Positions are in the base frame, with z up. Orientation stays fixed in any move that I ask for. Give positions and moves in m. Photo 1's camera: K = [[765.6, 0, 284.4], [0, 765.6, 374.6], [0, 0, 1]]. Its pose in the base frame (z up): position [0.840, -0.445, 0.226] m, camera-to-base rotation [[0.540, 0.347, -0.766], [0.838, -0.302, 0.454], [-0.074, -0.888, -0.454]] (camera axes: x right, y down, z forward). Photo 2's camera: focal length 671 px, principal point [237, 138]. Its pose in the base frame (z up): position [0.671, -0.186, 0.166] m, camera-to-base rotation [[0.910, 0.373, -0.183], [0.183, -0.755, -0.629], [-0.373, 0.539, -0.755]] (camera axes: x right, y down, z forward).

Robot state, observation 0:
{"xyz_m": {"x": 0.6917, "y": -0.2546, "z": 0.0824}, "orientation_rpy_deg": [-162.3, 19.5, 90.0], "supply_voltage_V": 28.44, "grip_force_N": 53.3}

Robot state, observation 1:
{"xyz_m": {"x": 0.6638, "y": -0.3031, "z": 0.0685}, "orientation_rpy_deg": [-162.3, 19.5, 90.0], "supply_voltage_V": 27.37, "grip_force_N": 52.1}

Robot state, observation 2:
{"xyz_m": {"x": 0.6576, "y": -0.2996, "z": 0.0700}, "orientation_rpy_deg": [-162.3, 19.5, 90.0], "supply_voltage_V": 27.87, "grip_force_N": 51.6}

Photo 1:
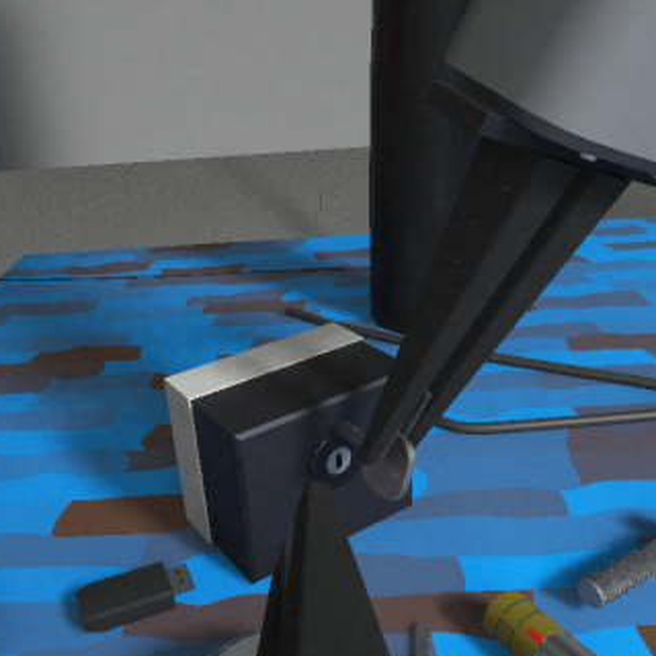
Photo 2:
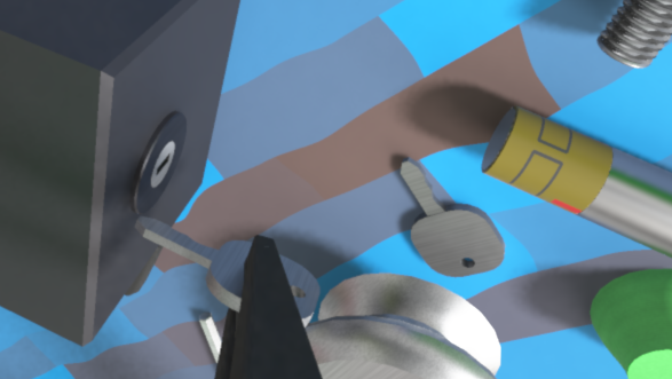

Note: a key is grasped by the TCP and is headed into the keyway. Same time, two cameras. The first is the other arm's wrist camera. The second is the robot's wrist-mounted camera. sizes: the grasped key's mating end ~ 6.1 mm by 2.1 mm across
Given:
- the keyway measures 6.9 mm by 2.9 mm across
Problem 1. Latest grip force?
51.6 N
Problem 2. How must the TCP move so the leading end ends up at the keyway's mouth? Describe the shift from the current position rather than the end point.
{"x": -0.0034, "y": 0.0010, "z": -0.0187}
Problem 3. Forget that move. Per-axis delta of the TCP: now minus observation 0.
{"x": -0.0341, "y": -0.0450, "z": -0.0124}
